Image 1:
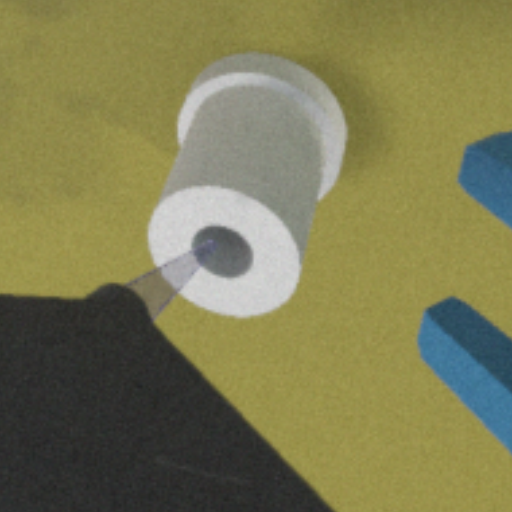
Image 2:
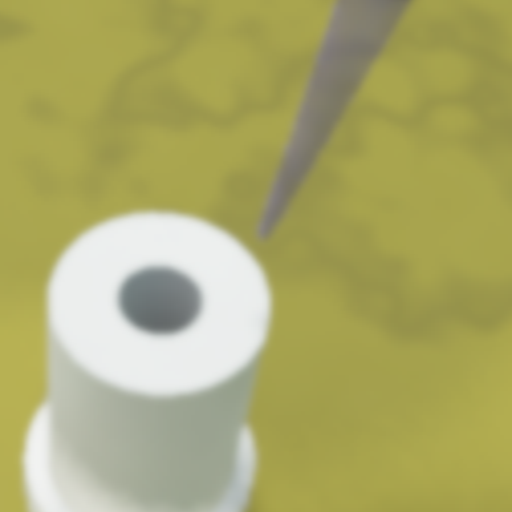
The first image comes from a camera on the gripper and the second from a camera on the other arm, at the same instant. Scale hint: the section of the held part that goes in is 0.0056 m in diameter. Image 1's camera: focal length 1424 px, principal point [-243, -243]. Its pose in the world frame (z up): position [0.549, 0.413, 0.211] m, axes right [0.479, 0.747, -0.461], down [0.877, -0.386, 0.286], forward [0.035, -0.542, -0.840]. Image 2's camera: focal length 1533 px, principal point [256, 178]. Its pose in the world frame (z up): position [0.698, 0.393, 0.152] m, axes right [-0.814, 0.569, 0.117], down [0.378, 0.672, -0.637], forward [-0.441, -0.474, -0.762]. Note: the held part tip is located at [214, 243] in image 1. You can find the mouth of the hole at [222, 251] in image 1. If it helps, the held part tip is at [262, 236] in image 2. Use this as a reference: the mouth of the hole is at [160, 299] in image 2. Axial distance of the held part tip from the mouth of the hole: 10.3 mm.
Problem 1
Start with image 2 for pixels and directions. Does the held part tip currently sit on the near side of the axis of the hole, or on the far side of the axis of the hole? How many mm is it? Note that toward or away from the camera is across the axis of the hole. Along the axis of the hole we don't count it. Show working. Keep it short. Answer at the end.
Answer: Image 2: tip at [262, 236], hole at [160, 299]
Image 1: tip at [214, 243], hole at [222, 251]
Let g be the gap along the axis, d the offset away from image 2's camera, and s the offset to the right in image 2
s ≈ 8.2 mm
In image 2 it looks 6.6 mm out along the axis: 0.58 g + 0.81 d - 0.04 s = 6.6
In image 1 it looks -1.2 mm across the axis (right is positive): -1.0 d = -1.2
Solving: g = 10.3 mm, d = 1.2 mm
So: Far side, 1.2 mm

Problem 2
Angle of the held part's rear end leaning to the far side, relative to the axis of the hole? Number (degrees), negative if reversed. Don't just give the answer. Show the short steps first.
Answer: Tip at [262, 236]
20 mm back along its center line: [346, 56]
If it were straight, that would be at [293, 81]
The difference has a component of 42.2 px to the far side
At about 8.89 px/mm, that's 42.2 / 8.89 = 4.7 mm
Its rear end leans asin(4.7 / 20) = 14° that way, so its tip points to the near side
So: +14
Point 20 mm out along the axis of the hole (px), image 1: [192, 343]
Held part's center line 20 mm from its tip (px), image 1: [152, 292]
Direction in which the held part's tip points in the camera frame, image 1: [0.62, -0.02, 0.78]
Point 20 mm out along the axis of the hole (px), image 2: [177, 161]
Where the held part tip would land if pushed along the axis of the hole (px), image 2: [249, 302]
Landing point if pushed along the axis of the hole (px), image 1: [228, 200]
